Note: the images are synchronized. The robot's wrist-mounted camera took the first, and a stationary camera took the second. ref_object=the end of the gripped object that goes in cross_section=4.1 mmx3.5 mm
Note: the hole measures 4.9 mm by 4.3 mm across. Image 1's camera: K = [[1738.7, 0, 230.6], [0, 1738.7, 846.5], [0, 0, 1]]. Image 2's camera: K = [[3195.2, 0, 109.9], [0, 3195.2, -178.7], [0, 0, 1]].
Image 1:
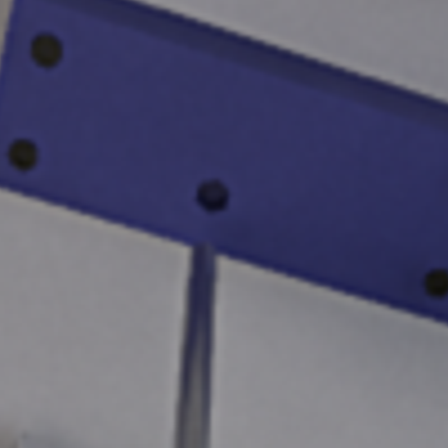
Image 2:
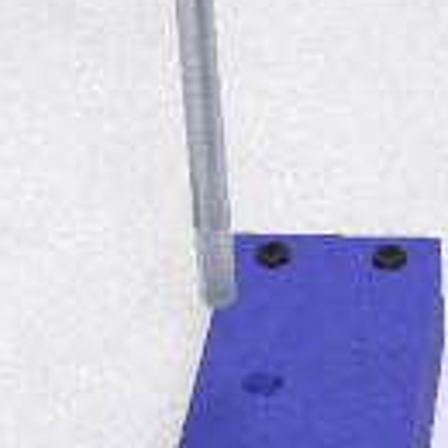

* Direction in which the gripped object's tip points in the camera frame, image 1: [0.01, -0.65, 0.76]
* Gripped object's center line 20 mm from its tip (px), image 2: [205, 139]
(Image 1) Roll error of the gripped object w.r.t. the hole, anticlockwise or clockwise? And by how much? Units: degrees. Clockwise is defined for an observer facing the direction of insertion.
Unclear from this view: probably between 14° clockwise and 20° anticlockwise. A closer look or another angle would help.
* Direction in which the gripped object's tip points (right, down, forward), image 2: [0.08, 0.91, 0.40]
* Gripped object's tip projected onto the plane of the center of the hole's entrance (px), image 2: [225, 383]
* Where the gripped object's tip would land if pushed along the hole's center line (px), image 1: [204, 225]
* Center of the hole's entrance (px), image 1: [212, 196]
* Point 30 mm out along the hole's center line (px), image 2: [244, 145]
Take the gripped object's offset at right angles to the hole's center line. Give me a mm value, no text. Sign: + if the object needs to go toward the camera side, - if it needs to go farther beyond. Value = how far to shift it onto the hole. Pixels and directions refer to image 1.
4
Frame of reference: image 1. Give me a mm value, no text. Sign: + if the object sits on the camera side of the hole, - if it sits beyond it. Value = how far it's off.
-4
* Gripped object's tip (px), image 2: [218, 300]
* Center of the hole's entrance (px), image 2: [262, 384]
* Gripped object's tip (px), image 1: [202, 256]
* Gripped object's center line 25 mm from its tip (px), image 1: [197, 337]
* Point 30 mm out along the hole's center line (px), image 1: [207, 286]
